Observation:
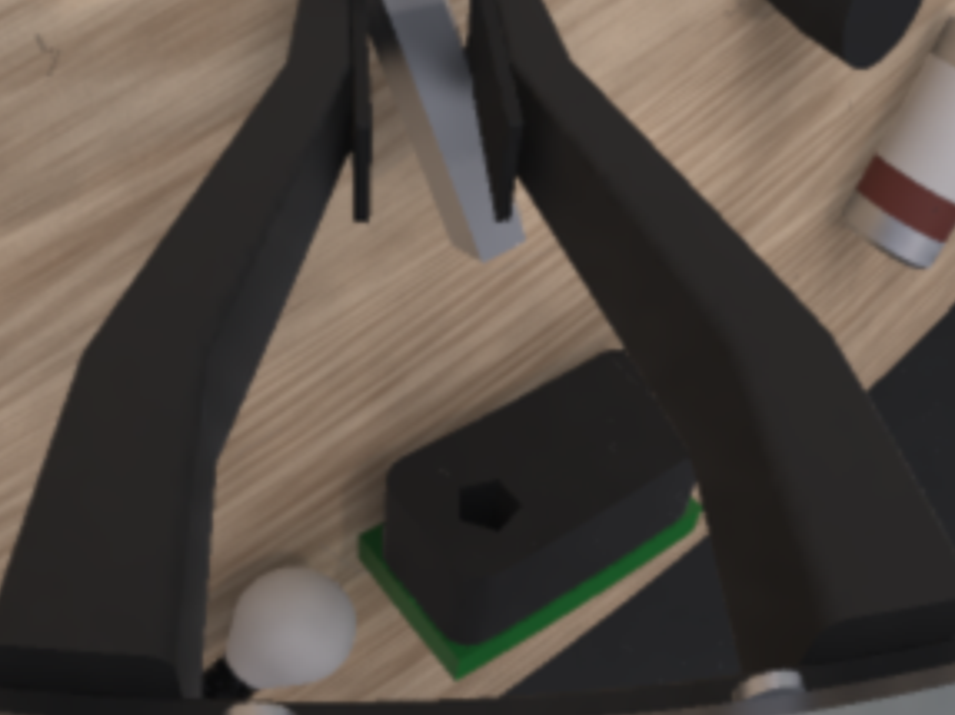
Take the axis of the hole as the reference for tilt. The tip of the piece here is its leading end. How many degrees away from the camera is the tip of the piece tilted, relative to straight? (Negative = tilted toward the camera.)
4.4°
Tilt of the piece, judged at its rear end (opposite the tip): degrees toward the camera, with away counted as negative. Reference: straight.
4.4°
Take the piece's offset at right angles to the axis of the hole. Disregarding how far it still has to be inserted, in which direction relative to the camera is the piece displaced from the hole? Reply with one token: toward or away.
toward
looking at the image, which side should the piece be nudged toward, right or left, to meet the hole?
right
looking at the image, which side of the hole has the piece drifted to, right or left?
left
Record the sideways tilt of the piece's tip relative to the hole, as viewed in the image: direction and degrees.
Right, 18.6°
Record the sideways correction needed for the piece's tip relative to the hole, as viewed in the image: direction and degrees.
Left, 18.6°
